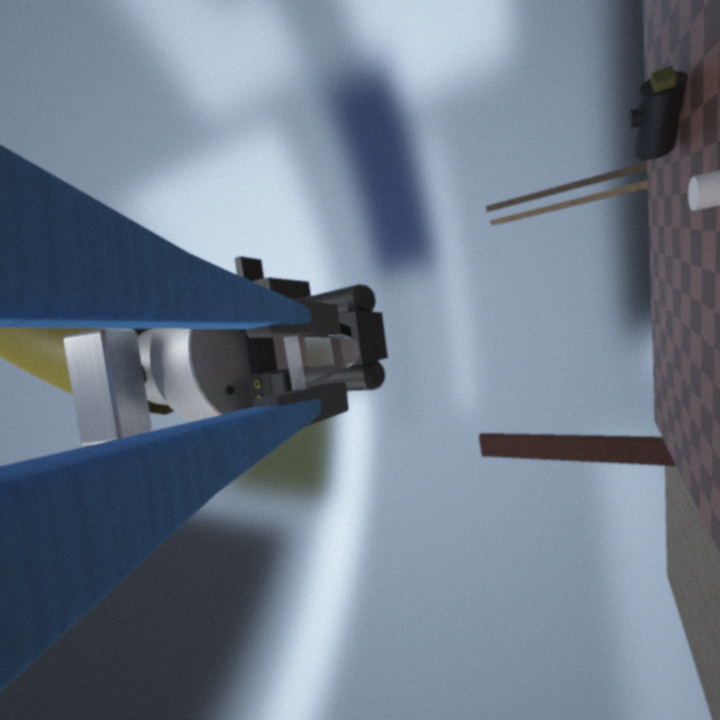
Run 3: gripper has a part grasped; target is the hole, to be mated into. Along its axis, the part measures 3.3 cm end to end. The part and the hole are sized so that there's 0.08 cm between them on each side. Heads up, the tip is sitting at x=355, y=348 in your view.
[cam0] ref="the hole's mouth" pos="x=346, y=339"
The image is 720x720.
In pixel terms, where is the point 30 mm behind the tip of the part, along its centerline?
x=301, y=361
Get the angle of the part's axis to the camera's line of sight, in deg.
35°
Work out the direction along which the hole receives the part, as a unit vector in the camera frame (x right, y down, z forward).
[0.51, -0.11, 0.85]
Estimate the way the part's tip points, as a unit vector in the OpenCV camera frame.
[0.55, -0.16, 0.82]
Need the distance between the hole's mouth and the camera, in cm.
14.8 cm
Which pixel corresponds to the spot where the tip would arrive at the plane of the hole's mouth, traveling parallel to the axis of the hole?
x=363, y=347
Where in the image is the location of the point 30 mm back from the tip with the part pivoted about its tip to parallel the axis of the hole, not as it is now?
x=305, y=356
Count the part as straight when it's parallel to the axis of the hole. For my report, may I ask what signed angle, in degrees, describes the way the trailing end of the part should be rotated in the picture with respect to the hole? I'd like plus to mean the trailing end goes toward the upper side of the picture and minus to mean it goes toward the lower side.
+3°
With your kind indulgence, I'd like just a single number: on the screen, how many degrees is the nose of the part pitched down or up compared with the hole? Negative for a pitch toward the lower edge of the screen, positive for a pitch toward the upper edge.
+3°
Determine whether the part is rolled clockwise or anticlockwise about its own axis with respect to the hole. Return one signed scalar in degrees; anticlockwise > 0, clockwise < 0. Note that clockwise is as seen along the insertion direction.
0
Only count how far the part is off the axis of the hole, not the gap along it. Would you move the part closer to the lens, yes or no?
No
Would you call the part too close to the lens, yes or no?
Yes
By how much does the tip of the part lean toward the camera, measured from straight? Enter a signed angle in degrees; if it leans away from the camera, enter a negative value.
3°
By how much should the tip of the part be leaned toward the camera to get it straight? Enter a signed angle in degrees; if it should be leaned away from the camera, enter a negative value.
-3°
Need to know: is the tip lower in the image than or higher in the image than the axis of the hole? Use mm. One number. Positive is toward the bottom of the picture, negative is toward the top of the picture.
+4.0
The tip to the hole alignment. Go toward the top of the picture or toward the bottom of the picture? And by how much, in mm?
Up, 4.0 mm
